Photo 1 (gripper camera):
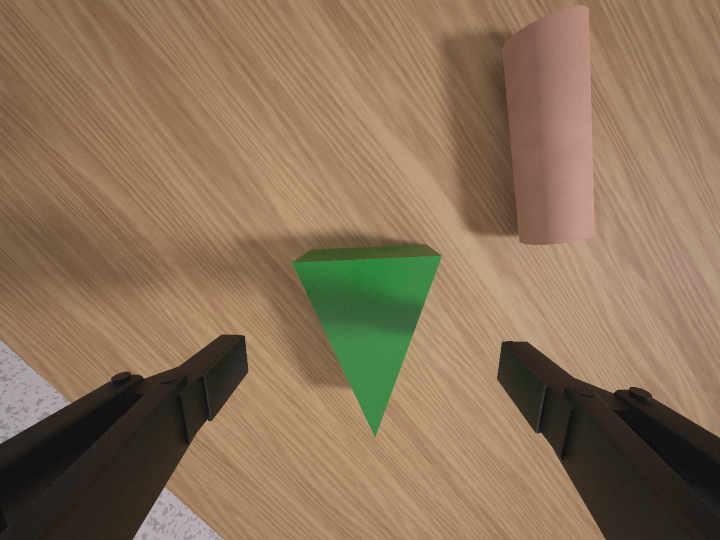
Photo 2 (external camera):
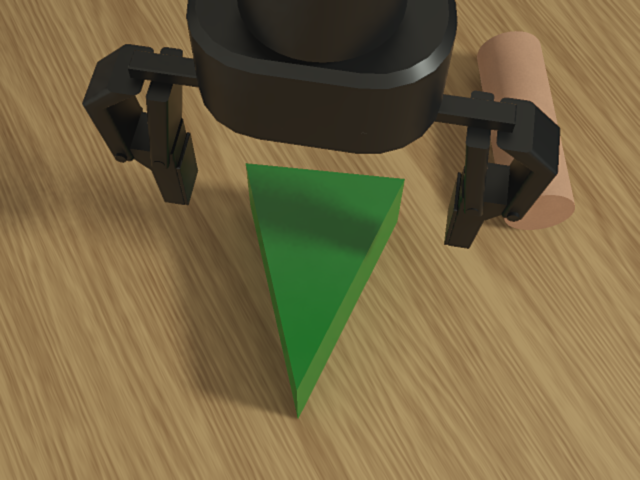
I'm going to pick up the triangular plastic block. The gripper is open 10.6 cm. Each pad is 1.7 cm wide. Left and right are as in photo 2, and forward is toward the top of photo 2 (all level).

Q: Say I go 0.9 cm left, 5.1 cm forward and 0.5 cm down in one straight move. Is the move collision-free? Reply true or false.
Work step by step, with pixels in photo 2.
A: Path of the gripper's tip: [318, 207] to [299, 114]
Height above the table: 6.9 cm to 6.4 cm
Nothing is in the way.
Answer: true
